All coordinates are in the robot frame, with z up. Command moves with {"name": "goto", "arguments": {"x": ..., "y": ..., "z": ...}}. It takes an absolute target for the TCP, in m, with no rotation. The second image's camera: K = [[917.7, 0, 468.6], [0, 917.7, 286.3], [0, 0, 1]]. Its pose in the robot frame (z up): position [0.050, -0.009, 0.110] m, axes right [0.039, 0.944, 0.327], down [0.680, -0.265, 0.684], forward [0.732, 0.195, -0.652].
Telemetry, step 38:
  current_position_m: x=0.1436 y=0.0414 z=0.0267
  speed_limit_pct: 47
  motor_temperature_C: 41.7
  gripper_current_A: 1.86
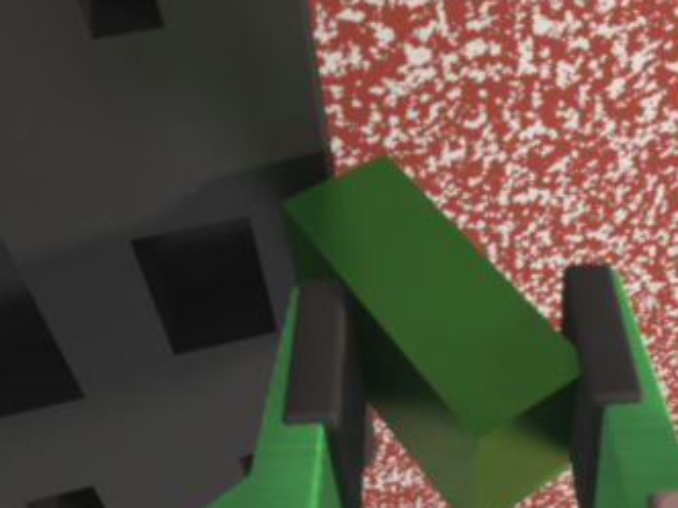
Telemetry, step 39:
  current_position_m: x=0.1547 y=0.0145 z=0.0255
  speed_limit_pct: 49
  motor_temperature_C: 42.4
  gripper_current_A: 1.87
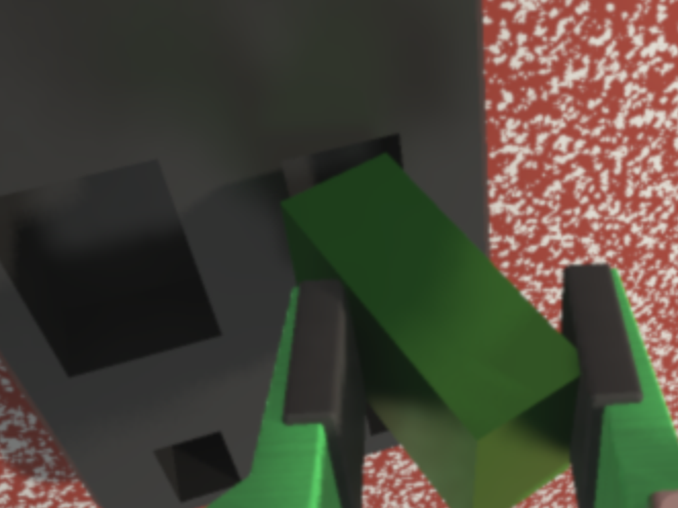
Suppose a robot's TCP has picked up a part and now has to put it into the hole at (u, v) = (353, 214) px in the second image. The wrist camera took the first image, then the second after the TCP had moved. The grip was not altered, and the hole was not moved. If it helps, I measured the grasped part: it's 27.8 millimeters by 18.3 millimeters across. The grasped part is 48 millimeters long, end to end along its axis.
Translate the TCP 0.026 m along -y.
{"name": "goto", "arguments": {"x": 0.1547, "y": -0.0115, "z": 0.0255}}
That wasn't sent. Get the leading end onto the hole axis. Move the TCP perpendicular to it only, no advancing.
{"name": "goto", "arguments": {"x": 0.1548, "y": 0.0176, "z": 0.0255}}
